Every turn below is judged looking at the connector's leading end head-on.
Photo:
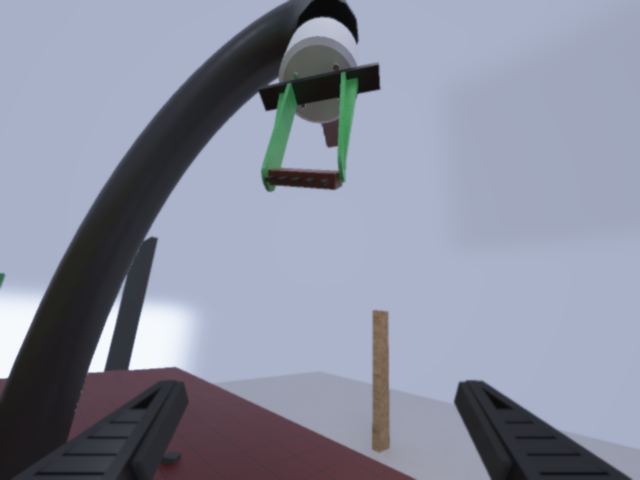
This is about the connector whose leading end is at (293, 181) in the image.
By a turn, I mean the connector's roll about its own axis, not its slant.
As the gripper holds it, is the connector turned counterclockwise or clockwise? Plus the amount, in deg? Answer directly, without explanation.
clockwise, 10°

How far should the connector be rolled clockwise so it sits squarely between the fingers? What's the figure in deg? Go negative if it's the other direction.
-10
